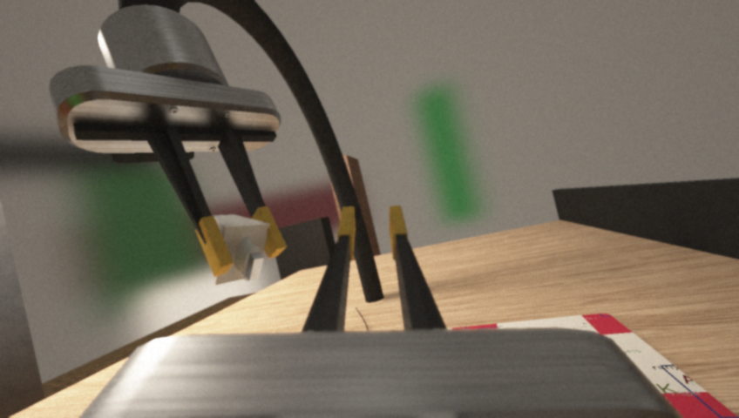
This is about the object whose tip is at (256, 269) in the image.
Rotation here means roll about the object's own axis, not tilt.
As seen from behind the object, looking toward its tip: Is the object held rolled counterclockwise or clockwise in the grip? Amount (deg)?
7° counterclockwise
